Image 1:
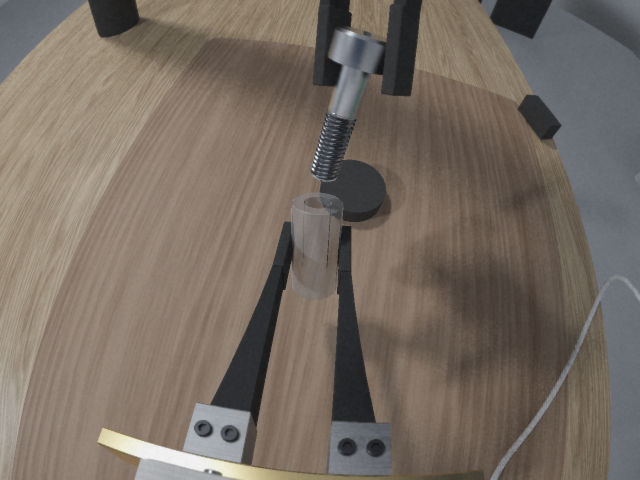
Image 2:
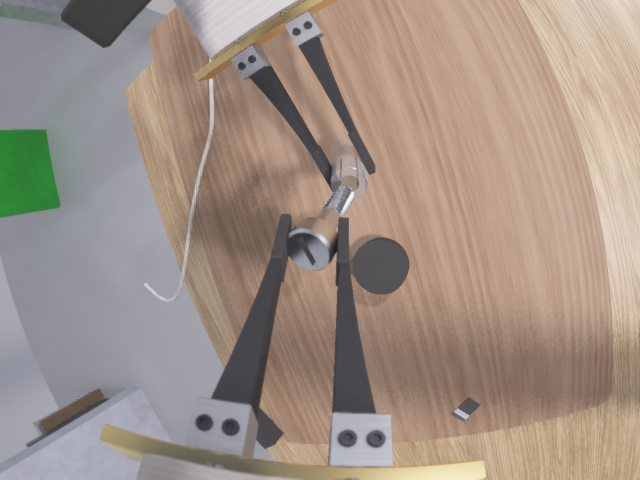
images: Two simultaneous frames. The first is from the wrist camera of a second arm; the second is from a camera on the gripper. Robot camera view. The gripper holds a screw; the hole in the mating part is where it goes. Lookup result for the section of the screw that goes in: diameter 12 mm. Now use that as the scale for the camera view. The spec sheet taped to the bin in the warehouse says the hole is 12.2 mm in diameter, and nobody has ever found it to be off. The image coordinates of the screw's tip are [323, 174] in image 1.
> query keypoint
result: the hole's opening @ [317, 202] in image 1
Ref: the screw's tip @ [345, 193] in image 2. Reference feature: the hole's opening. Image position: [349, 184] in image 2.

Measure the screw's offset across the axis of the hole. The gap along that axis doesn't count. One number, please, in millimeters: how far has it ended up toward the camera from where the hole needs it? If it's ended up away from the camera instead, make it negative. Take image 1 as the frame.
+1.9 mm

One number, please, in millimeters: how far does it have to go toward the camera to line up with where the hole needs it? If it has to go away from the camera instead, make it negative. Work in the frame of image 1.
-1.9 mm

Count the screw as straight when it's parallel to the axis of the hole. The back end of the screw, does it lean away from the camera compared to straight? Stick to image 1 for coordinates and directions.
No

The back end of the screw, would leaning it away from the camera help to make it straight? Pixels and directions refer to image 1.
Yes

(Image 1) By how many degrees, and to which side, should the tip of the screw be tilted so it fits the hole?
12° to the right

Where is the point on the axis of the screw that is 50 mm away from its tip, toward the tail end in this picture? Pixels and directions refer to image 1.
[358, 61]

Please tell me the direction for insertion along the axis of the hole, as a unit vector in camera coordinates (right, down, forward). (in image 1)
[-0.04, 0.85, 0.52]

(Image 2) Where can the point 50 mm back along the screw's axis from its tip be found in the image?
[315, 239]

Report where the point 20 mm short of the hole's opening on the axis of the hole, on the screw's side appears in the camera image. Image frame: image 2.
[349, 200]

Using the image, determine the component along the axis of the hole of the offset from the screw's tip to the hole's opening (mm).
13.9 mm

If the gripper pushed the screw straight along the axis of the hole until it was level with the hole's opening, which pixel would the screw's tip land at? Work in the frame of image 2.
[345, 183]

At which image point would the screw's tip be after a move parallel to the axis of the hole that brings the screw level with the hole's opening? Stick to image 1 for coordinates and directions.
[321, 204]
